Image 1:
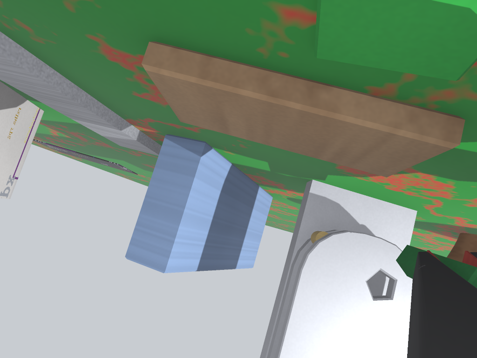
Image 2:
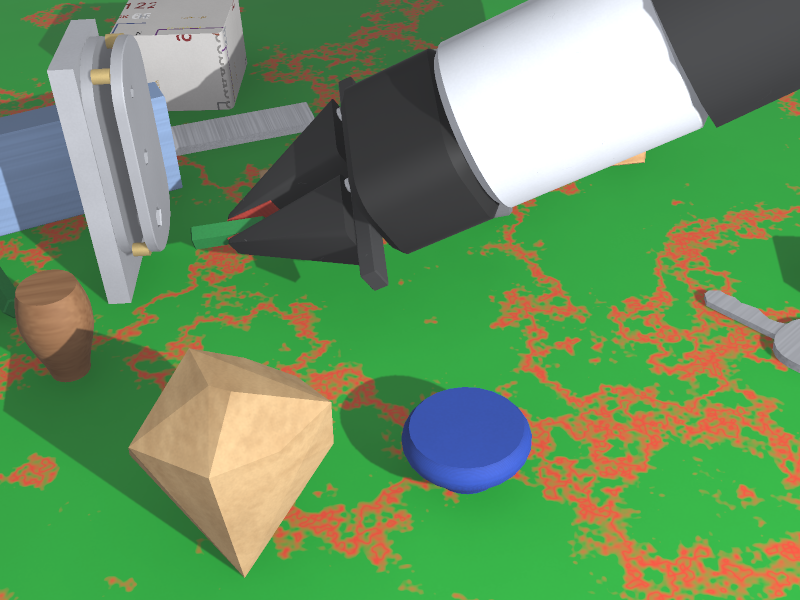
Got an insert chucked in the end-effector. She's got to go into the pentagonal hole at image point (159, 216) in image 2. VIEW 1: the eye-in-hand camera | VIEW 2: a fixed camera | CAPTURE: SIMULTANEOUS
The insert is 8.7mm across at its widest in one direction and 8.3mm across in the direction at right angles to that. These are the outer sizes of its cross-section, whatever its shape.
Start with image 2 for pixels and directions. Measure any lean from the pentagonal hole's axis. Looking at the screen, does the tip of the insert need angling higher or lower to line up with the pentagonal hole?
Higher
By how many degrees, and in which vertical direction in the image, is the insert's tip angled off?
5° down
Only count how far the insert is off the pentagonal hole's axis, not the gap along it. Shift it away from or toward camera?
Toward
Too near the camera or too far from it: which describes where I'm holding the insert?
Too far from it.
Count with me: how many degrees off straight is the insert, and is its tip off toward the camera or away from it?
3 degrees, away from the camera.
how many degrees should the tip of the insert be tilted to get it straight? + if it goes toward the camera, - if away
+3°
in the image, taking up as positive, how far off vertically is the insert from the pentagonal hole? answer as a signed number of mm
-8 mm
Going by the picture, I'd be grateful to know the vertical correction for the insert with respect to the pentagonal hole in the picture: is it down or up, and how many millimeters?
Up, 8 mm
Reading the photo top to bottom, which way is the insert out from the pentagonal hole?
Toward the bottom
